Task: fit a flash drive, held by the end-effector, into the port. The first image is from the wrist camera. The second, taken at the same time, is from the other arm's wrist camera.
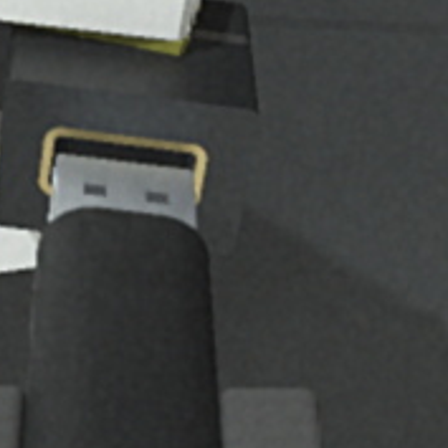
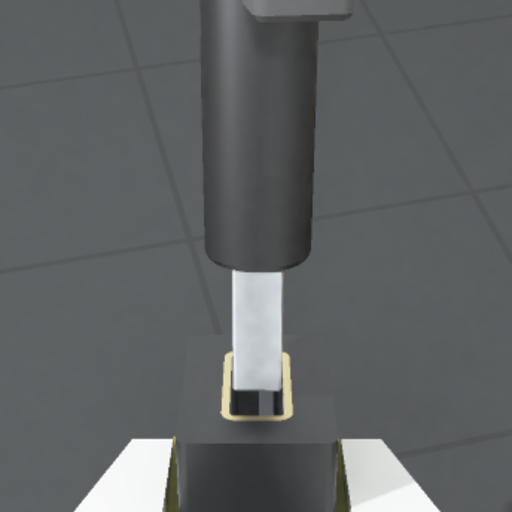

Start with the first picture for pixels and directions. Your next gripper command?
It's lined up and straight, so slide it straight in.
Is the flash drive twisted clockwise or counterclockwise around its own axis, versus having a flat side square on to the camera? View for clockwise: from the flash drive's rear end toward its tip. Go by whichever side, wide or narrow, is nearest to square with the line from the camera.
clockwise
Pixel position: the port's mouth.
(122, 169)
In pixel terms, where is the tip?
(122, 183)
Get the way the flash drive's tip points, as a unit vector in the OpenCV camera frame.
[0.01, -0.60, 0.80]
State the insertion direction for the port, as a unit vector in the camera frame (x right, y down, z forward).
[0.02, -0.60, 0.80]
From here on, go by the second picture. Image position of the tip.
(257, 362)
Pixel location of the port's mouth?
(256, 383)
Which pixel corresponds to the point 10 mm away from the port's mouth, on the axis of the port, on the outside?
(256, 289)
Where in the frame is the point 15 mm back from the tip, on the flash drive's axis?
(258, 213)
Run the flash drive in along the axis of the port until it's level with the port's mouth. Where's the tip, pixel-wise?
(257, 383)
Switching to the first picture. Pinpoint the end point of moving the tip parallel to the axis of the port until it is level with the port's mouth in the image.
(122, 170)
